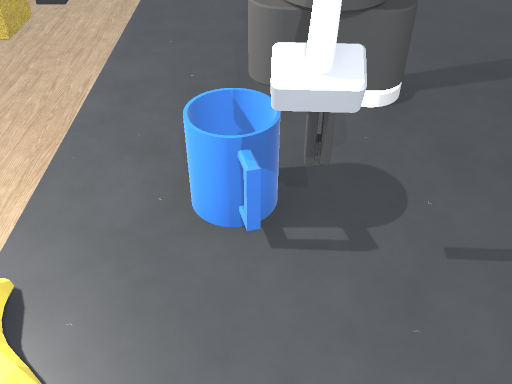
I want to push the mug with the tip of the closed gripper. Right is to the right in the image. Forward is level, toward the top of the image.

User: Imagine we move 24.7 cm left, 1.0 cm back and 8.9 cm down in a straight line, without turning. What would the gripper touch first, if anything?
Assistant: The mug
